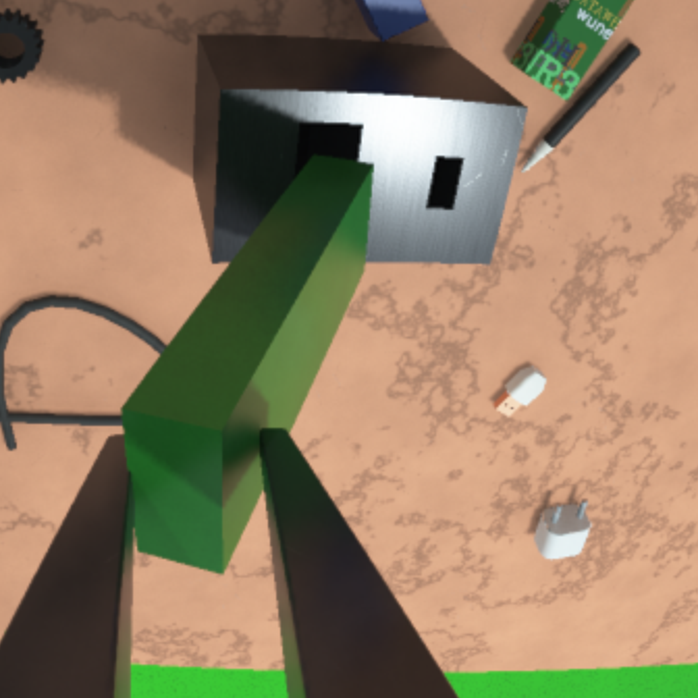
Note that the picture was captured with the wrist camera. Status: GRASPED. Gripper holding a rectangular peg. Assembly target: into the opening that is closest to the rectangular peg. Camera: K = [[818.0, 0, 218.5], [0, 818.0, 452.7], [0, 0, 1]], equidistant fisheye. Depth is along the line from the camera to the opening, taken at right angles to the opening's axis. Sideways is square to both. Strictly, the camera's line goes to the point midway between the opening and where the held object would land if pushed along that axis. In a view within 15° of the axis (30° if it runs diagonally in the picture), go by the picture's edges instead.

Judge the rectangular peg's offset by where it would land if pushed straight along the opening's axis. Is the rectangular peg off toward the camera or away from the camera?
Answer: away from the camera
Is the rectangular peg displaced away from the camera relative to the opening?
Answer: Yes
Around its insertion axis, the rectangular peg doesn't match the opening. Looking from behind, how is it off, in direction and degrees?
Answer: Counter-clockwise by 3°
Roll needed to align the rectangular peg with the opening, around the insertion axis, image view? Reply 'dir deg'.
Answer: cw 3
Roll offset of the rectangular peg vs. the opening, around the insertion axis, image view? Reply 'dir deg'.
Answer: ccw 3
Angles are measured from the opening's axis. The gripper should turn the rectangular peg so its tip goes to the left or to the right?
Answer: So the tip goes to the left.
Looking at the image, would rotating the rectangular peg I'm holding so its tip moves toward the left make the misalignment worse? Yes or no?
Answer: No
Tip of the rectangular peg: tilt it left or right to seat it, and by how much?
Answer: Left by 22°
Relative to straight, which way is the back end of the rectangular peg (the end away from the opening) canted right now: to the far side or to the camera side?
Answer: Camera side
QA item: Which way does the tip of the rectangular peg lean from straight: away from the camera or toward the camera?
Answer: The tip leans 16° away from the camera.
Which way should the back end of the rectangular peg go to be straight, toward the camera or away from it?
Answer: Away from the camera, by 16°.
